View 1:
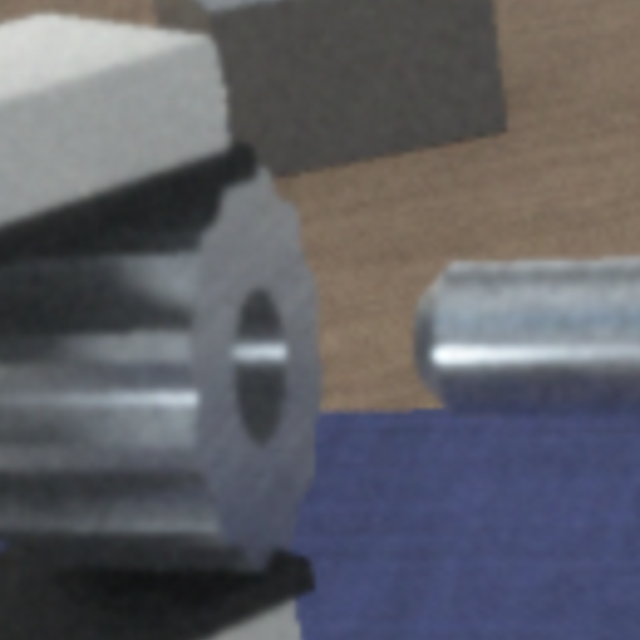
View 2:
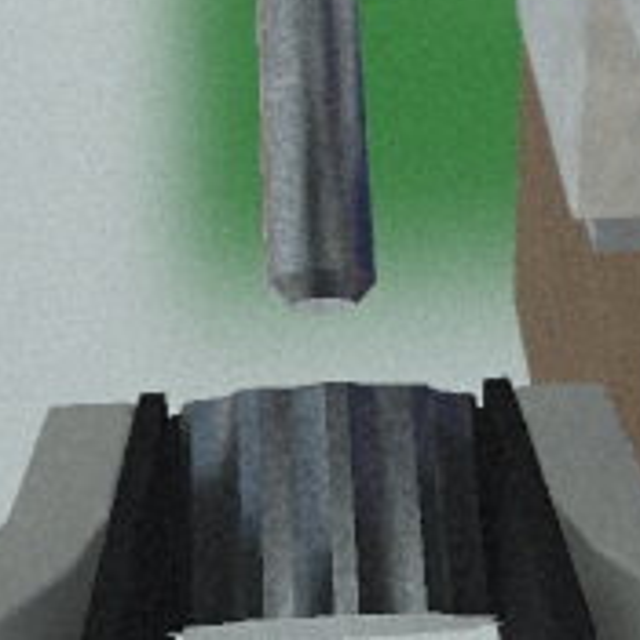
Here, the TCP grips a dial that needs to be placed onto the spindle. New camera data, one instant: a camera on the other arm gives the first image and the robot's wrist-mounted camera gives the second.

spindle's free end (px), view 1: (425, 341)
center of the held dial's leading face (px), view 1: (260, 366)
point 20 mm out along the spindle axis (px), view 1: (102, 346)
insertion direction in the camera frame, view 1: [0.93, -0.04, -0.37]
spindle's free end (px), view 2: (322, 306)
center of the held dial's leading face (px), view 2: (325, 414)
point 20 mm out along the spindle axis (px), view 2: (336, 596)
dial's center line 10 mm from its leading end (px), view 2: (332, 568)
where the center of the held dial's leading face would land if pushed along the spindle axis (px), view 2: (319, 293)
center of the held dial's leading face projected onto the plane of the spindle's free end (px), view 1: (406, 364)
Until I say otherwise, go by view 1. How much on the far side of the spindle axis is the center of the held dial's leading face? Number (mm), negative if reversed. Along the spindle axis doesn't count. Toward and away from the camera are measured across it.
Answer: -3.9
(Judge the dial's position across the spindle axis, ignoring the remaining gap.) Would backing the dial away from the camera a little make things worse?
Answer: No
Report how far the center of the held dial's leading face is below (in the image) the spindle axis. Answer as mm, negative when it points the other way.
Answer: 1.3
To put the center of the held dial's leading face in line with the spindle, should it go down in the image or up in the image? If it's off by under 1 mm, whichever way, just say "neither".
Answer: up
